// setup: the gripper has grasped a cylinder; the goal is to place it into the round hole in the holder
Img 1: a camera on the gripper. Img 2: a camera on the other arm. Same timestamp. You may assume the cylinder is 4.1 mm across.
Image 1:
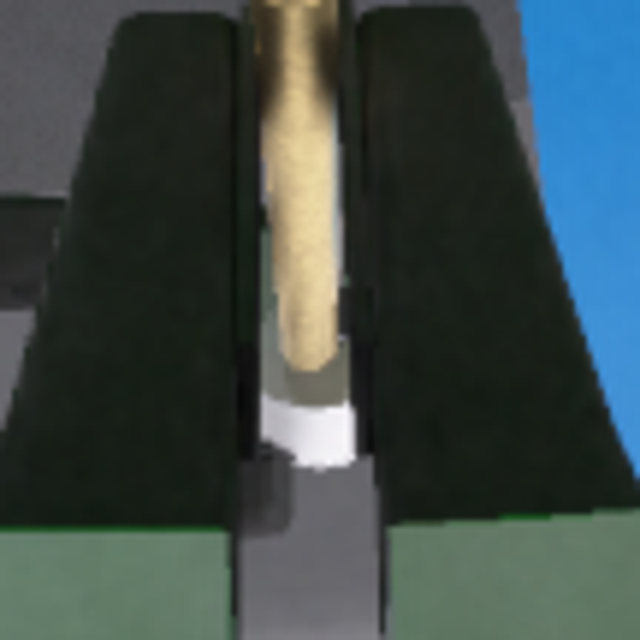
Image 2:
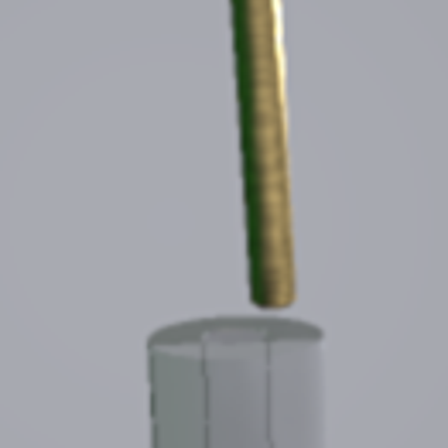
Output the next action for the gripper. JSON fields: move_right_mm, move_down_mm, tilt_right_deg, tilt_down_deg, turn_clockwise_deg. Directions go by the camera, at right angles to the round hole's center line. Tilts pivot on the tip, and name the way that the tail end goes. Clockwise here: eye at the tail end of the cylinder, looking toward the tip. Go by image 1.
{"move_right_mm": 0.8, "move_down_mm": -3.4, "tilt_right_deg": 0, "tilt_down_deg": 2, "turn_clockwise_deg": 0}
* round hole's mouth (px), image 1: [318, 311]
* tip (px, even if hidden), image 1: [308, 346]
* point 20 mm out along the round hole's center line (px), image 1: [318, 243]
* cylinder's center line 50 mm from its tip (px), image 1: [299, 114]
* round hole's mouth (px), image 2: [235, 336]
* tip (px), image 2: [273, 305]
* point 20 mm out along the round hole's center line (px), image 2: [227, 106]
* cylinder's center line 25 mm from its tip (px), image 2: [254, 13]
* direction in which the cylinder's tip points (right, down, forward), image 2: [0.07, 0.99, 0.15]
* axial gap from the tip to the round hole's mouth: 2.8 mm
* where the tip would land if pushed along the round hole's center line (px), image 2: [274, 337]
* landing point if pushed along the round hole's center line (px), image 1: [308, 354]
